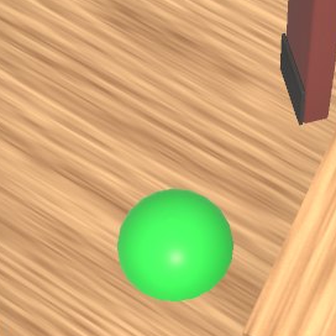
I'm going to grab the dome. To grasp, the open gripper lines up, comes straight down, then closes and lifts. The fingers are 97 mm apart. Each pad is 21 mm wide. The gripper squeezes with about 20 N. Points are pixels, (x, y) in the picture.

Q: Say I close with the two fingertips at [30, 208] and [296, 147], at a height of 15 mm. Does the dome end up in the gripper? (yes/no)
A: no
